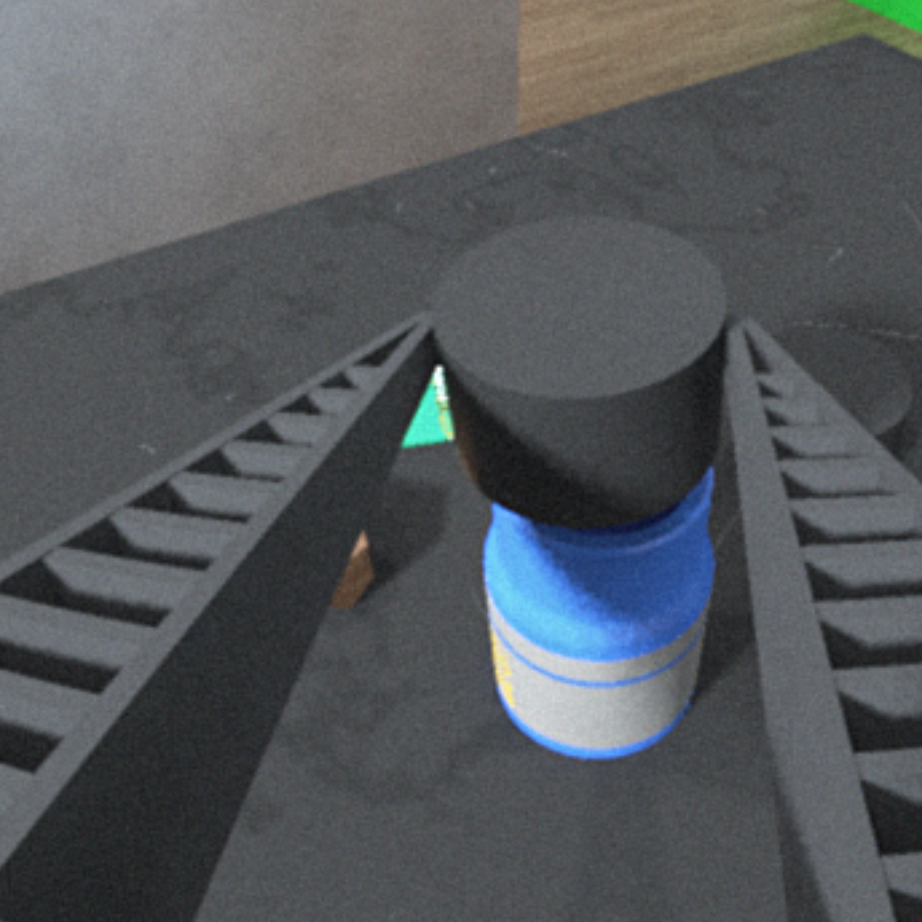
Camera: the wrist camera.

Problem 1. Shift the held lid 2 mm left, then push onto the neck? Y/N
No. That move goes the wrong way. Tilt the held lid's back end 4 deg right, pivoting on its bottom. Shift the held lid 2 mm right. Then guide it straight on.

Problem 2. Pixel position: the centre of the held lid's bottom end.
x=587, y=428

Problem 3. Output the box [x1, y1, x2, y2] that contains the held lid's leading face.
[455, 343, 719, 530]

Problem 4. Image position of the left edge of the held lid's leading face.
x=456, y=427

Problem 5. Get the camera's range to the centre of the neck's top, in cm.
14.9 cm

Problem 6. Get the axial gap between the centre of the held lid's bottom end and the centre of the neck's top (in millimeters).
7 mm

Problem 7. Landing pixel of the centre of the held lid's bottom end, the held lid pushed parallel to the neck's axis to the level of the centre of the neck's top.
x=586, y=463

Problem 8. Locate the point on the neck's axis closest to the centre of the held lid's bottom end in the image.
x=603, y=430

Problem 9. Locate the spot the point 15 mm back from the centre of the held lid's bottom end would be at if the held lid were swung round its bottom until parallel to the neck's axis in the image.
x=589, y=349
